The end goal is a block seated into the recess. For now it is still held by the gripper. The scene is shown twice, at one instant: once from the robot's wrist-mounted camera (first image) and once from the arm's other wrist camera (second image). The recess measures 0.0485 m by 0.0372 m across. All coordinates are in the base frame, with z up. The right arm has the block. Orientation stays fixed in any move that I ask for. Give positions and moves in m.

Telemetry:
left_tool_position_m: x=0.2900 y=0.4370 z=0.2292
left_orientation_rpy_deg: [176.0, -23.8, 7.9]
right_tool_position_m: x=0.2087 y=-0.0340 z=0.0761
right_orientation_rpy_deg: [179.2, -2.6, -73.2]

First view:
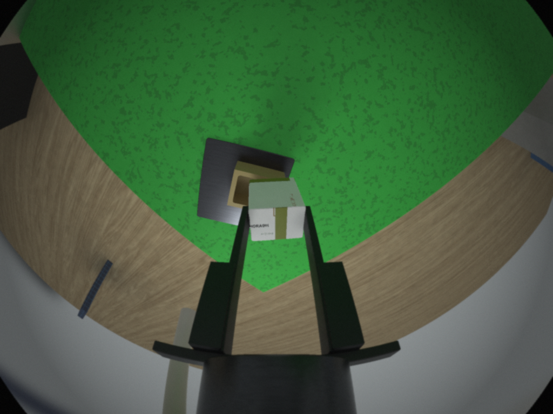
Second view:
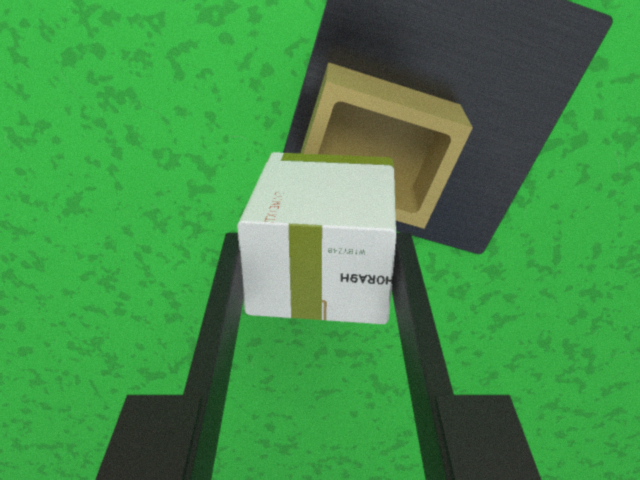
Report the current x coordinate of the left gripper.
0.2900 m
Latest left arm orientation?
[176.0, -23.8, 7.9]
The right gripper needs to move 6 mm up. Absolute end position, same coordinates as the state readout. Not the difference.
x=0.2087 y=-0.0340 z=0.0821
